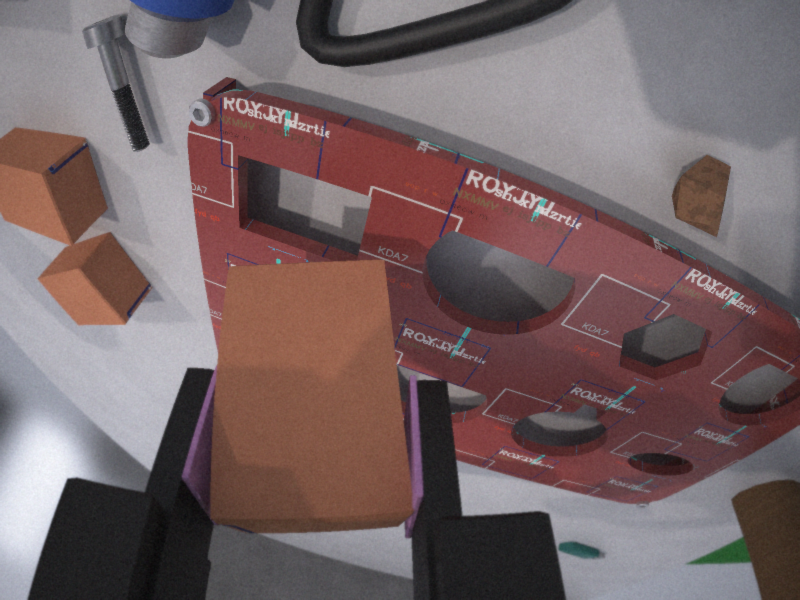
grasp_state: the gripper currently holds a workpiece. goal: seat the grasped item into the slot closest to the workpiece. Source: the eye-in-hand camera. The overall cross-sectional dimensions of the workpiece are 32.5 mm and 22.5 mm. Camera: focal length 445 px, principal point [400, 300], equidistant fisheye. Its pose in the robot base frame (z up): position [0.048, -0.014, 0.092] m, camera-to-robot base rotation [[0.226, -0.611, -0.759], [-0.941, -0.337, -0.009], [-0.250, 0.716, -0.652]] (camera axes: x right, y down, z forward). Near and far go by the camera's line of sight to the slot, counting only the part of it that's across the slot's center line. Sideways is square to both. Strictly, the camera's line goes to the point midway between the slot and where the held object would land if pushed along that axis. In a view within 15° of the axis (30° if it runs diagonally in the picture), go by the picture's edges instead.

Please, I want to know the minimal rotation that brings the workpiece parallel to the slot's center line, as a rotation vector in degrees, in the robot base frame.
[-22, 4, 0]

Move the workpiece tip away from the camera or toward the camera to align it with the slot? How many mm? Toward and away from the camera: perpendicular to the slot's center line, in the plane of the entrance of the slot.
3.4 mm toward

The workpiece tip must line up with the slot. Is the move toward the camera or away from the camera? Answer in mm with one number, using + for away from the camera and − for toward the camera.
-3.4

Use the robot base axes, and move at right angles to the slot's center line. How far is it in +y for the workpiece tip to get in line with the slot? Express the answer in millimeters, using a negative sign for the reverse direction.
10.3
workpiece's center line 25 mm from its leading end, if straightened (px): [263, 382]

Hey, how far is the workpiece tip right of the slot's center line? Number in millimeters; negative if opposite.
11.9

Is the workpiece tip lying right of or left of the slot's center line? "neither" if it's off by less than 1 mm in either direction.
right

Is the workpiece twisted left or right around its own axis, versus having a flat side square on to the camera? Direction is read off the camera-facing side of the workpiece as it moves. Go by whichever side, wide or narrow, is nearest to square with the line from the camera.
left
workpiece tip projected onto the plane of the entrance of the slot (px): [333, 246]
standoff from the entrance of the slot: 15.8 mm

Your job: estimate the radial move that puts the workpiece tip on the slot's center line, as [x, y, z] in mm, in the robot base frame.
[6.9, 10.3, 0.0]

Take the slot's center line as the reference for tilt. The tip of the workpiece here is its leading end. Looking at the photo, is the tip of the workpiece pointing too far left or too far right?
It's pointing too far left.

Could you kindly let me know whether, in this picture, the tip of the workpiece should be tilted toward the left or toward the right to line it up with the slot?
The tip should be tilted toward the right.

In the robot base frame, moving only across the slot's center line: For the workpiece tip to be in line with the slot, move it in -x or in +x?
+x
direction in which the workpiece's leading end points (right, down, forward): [-0.11, -0.83, 0.55]
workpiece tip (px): [309, 291]
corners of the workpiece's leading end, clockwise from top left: [233, 265], [380, 259], [375, 313], [251, 318]
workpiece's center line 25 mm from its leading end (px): [310, 395]

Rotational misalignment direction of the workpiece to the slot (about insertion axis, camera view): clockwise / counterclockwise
counterclockwise
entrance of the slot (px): [298, 213]
